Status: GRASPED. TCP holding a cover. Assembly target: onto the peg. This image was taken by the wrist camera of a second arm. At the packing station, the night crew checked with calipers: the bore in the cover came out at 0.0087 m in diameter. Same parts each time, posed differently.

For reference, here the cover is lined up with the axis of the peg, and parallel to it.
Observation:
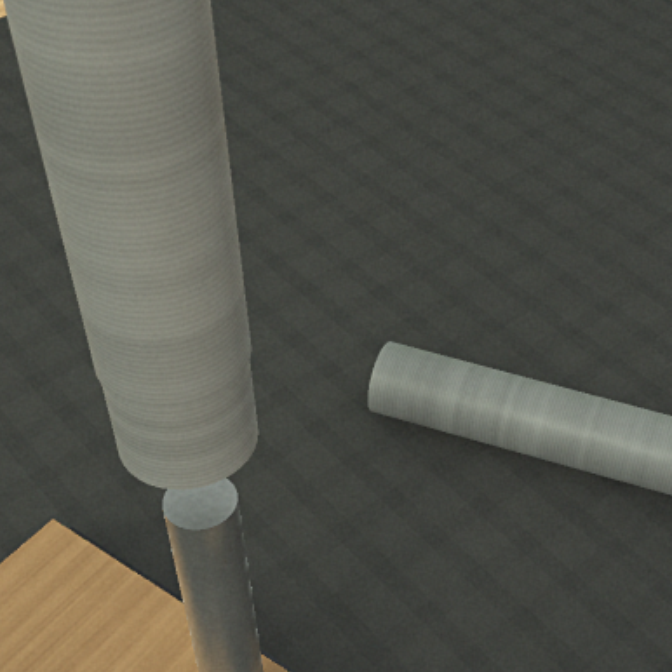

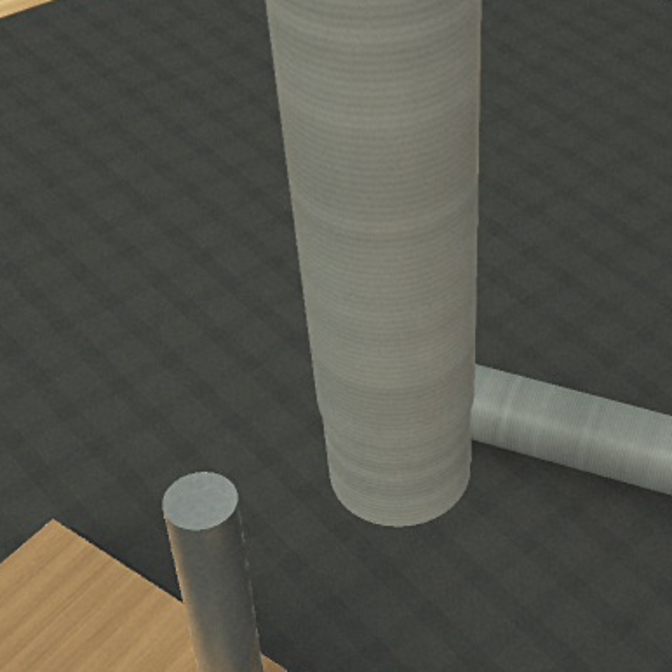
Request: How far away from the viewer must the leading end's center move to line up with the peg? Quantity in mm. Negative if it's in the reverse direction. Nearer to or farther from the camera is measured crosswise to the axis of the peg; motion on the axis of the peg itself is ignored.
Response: 7
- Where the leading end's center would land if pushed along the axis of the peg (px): (400, 529)

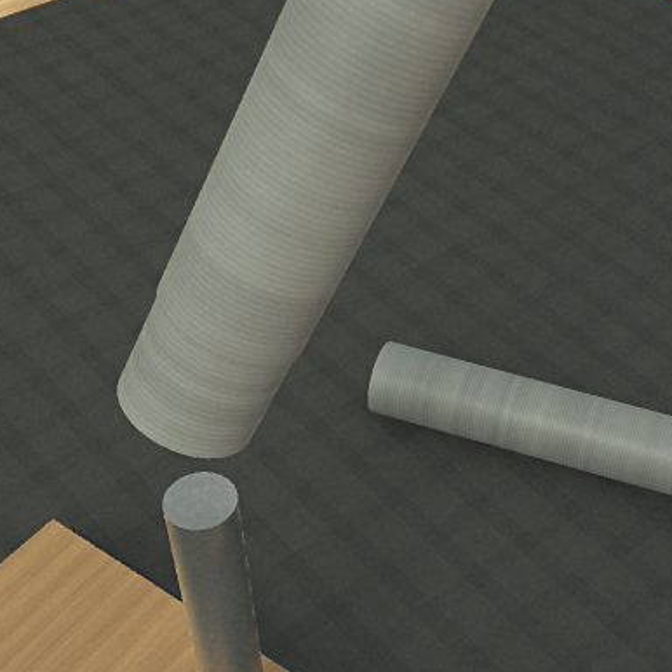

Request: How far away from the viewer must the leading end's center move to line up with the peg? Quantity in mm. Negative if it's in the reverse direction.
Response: 0
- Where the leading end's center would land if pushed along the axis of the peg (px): (201, 499)

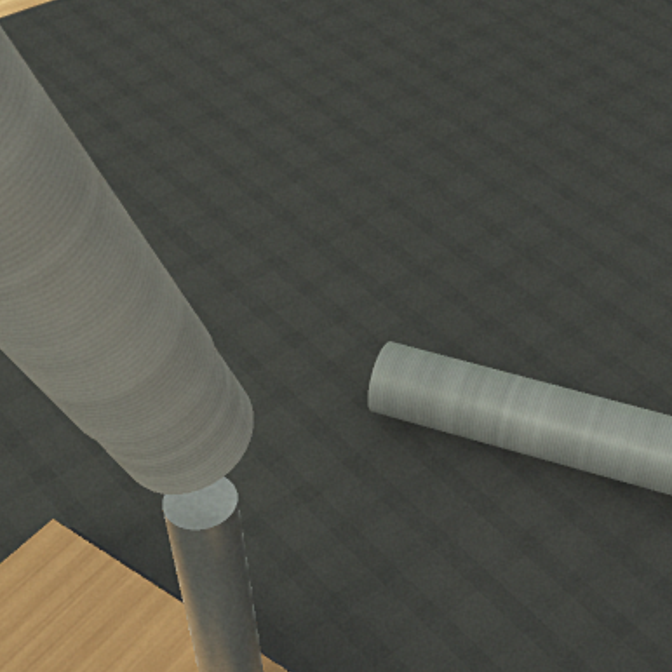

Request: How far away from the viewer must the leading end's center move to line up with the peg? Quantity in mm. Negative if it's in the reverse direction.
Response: 0
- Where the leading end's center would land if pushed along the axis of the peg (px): (200, 500)

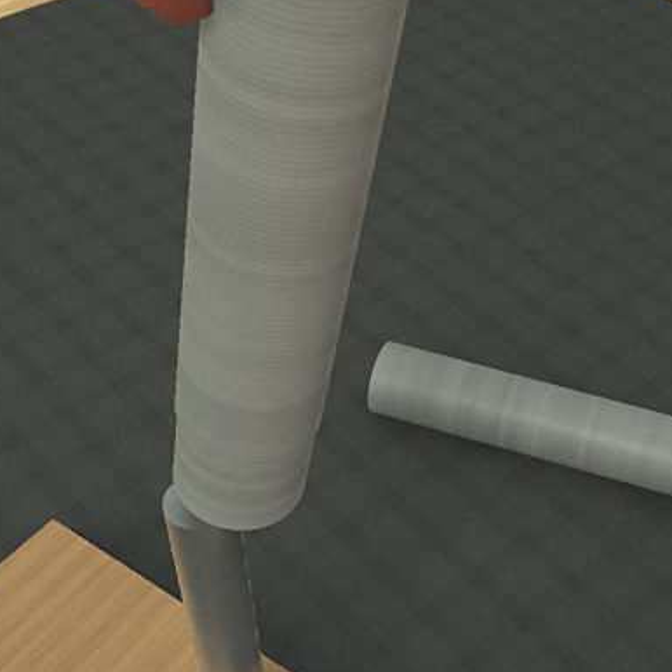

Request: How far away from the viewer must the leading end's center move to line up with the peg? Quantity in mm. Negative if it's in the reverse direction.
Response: -1
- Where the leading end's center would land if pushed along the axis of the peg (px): (240, 485)

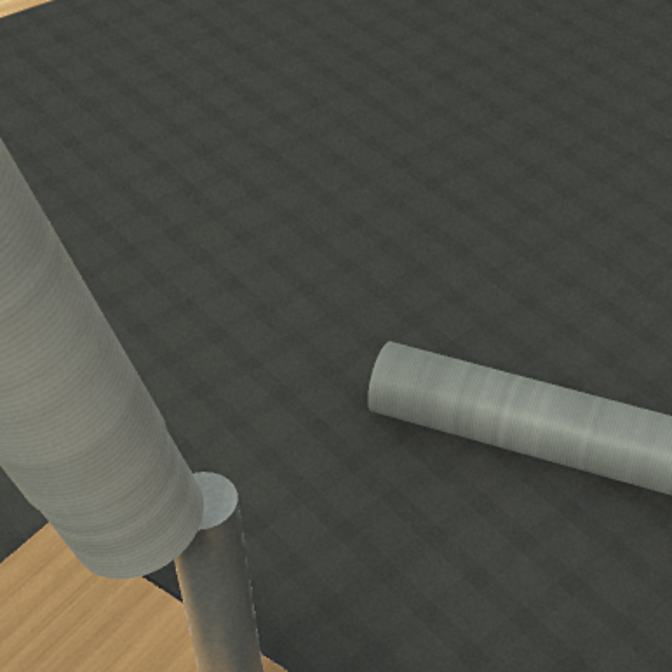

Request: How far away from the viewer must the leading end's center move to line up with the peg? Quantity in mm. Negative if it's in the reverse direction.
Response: 3
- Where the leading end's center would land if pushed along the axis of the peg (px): (142, 535)

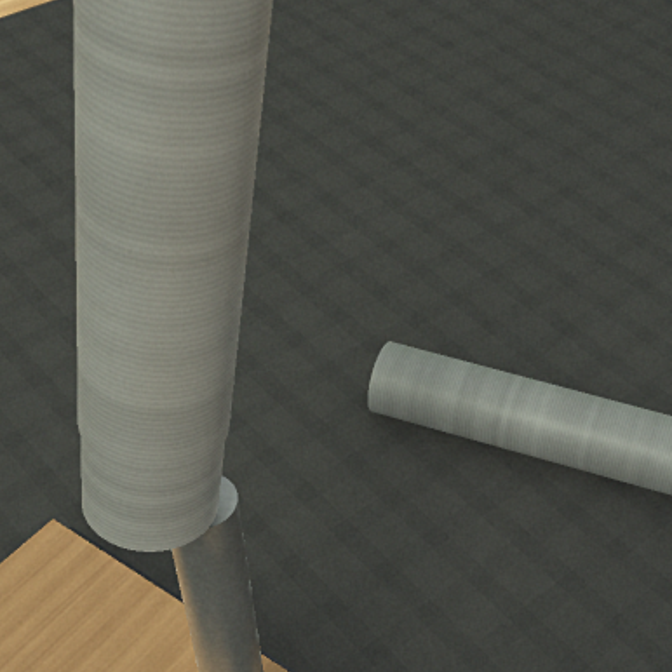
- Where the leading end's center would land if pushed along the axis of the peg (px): (152, 510)

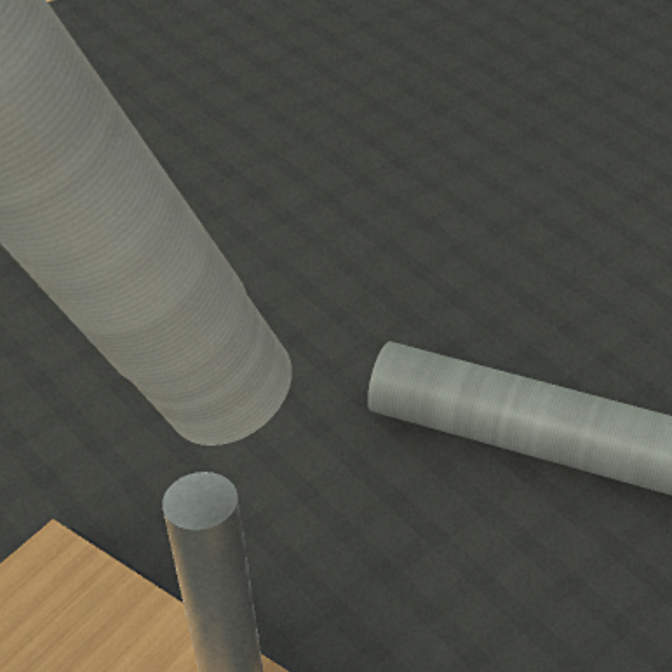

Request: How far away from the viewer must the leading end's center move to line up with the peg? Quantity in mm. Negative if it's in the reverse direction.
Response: -5
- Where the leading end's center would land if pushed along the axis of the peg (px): (240, 458)
